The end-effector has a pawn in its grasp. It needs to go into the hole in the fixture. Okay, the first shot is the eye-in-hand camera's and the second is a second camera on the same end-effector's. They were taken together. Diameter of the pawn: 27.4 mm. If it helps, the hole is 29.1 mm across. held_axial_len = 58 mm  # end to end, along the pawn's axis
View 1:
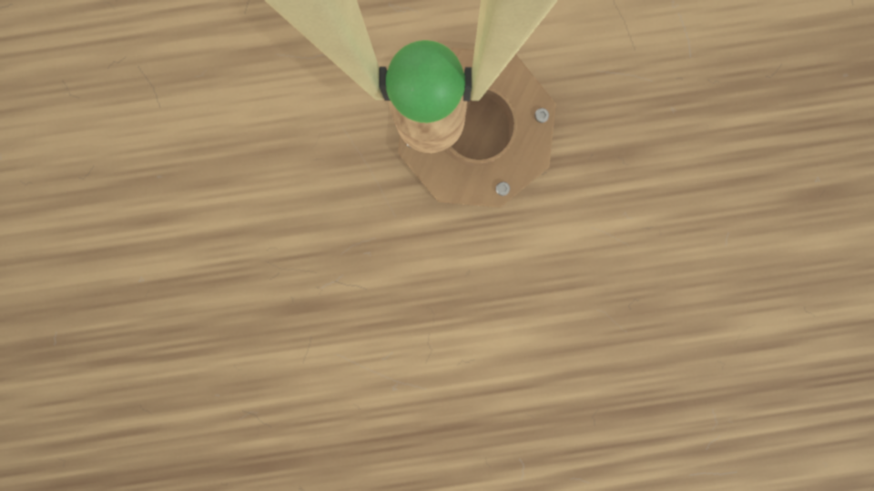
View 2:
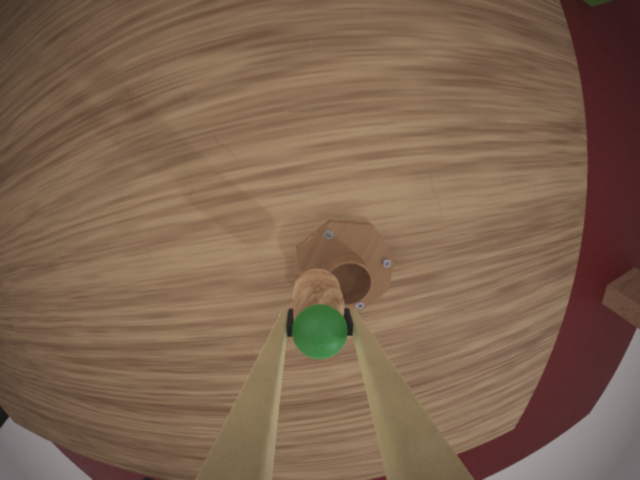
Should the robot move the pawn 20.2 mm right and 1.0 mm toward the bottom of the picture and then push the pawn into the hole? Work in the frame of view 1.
No. Tilt the pawn's back end 5° toward the bottom of the picture, pivoting on its leading end. Then make that move, and guide it straight in.
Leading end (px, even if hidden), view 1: (430, 119)
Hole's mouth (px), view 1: (479, 124)
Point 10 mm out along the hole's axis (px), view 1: (481, 120)
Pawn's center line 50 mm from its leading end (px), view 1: (424, 78)
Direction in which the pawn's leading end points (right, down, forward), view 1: [0.02, 0.01, 1.00]
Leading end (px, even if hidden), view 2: (316, 290)
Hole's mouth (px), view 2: (348, 284)
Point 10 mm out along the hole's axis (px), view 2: (351, 292)
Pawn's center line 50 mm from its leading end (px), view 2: (320, 336)
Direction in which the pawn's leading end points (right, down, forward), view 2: [-0.03, -0.22, 0.98]
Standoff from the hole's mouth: 7.4 mm
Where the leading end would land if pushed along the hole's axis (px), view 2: (316, 284)
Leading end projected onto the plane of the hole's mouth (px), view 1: (430, 121)
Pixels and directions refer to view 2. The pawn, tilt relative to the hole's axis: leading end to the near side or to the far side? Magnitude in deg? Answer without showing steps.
Far side, 5°
